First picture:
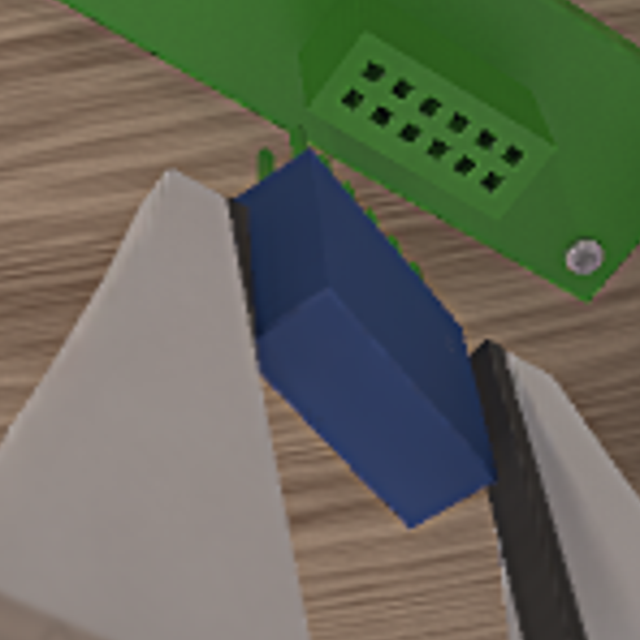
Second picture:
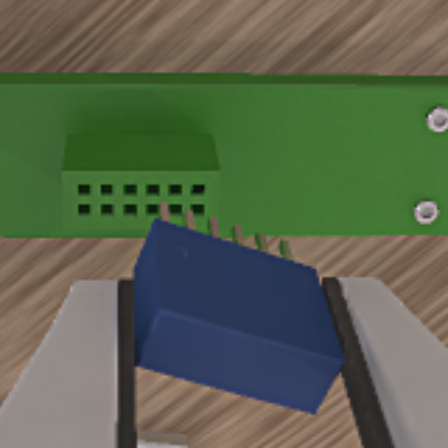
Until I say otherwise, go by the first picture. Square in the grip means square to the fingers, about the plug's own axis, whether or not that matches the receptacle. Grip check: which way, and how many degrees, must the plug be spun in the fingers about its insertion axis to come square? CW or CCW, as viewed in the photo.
CCW 20°
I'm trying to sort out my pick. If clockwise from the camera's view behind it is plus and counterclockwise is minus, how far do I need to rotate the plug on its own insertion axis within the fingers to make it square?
-20°
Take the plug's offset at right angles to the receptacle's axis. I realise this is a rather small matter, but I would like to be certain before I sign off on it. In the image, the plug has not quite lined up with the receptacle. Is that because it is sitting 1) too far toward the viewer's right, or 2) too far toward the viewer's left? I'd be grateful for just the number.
2
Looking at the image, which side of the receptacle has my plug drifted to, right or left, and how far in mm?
Left, 10.3 mm
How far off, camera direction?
4.4 mm too close to the camera.
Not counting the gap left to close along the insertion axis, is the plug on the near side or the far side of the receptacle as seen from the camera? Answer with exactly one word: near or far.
near
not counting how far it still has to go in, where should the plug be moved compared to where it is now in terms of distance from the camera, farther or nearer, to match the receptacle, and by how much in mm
farther, 4.4 mm
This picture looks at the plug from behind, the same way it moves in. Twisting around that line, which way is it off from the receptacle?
Clockwise.
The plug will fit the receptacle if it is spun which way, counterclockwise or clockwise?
counterclockwise
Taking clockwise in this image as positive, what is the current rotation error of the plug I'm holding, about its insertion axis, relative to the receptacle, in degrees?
+20°
